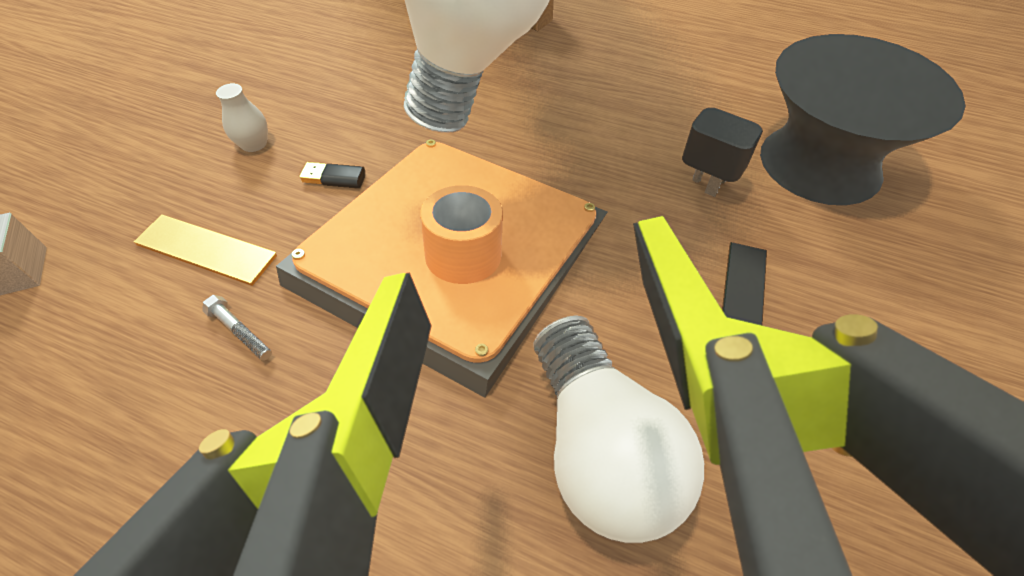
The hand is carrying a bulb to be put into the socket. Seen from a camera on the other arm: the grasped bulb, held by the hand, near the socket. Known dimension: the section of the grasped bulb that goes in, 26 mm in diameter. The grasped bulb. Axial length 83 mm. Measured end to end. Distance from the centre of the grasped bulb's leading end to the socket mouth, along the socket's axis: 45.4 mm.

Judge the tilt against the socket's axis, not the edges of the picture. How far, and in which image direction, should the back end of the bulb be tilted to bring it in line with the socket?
17° to the left
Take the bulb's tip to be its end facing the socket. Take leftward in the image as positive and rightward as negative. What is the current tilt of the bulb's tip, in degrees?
17°
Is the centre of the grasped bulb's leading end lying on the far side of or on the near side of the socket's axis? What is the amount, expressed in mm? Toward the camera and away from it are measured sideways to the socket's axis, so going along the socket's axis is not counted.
Far side, 6 mm
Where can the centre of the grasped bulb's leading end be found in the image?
(435, 114)
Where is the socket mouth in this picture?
(461, 211)
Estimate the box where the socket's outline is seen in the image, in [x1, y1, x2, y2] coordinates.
[432, 192, 491, 231]
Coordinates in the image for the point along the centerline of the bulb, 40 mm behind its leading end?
(462, 15)
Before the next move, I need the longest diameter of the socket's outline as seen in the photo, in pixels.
59 px
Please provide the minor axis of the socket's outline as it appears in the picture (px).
39 px
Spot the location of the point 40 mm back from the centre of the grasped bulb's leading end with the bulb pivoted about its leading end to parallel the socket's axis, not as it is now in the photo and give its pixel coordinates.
(428, 9)
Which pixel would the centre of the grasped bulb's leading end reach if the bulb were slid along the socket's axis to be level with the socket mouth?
(441, 202)
